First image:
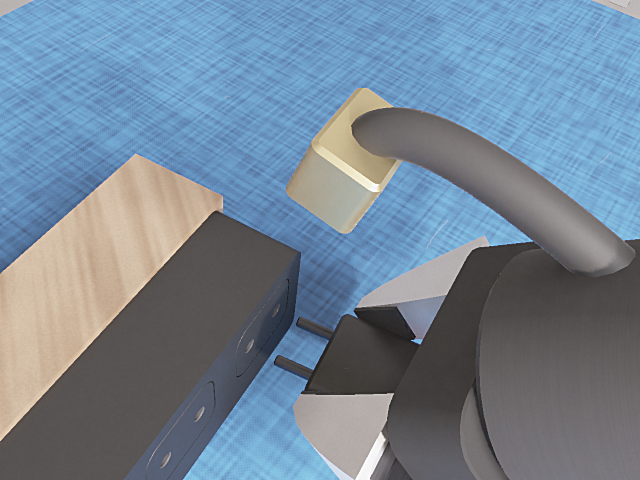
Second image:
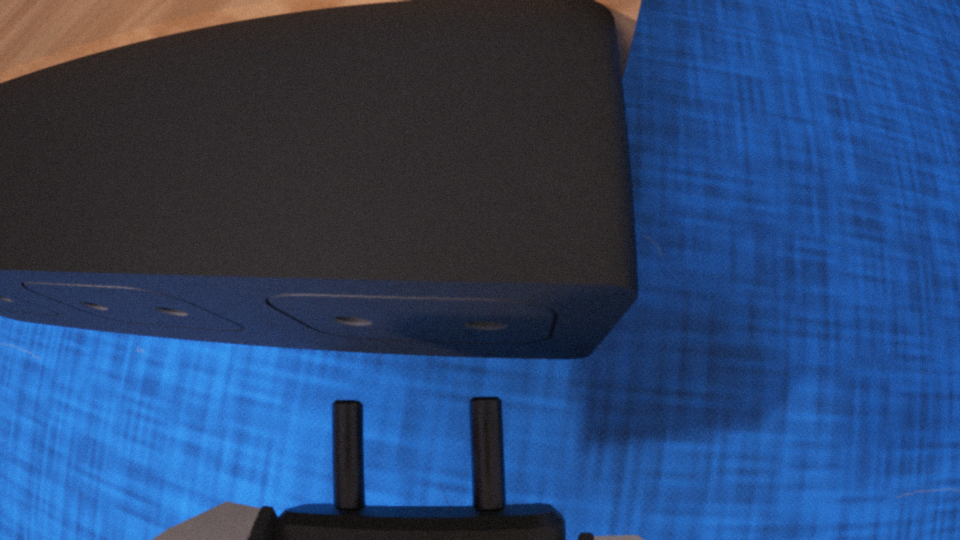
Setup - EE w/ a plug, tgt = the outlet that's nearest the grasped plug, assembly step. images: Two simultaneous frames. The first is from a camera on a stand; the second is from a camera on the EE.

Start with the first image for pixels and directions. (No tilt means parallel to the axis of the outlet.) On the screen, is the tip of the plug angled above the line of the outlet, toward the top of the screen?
No
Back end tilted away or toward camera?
away
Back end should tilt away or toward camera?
toward
